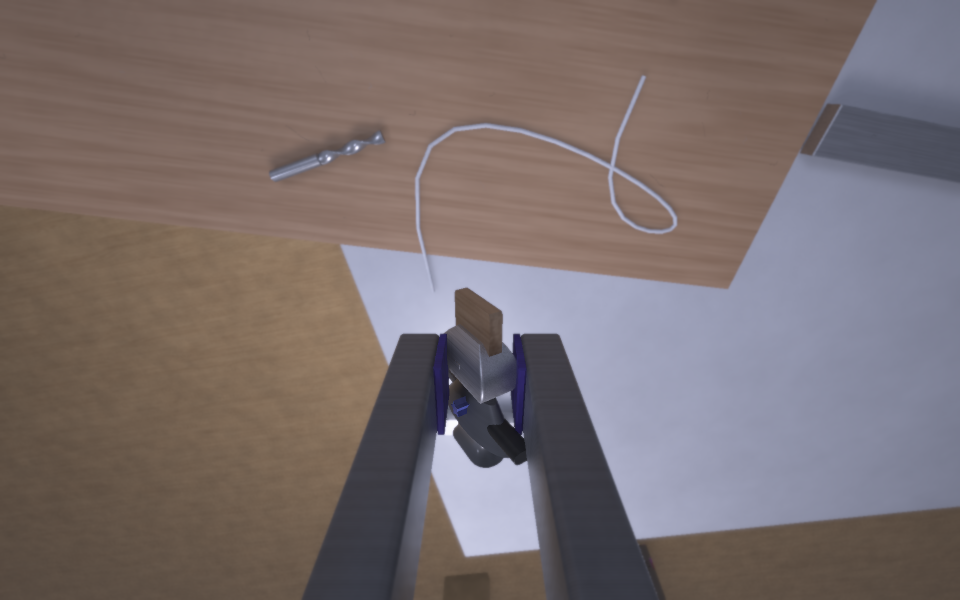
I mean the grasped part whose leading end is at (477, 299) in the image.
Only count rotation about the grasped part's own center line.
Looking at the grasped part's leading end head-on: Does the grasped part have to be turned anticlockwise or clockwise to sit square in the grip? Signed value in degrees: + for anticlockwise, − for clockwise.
-31
